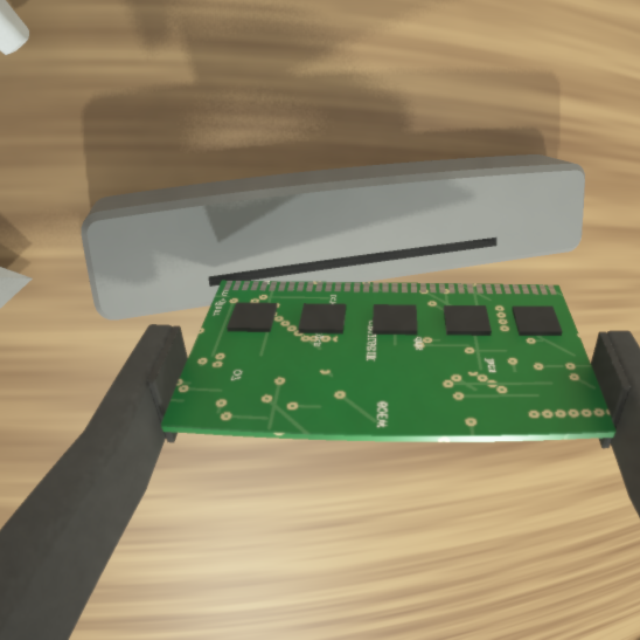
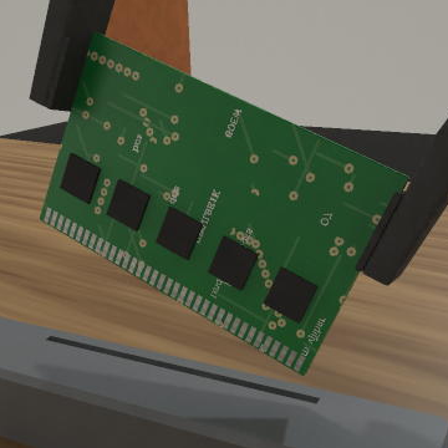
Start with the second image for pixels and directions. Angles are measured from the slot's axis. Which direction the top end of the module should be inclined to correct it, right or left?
It should be inclined to the left.

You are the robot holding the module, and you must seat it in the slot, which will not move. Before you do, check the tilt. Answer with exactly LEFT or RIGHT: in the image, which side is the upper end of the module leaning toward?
RIGHT
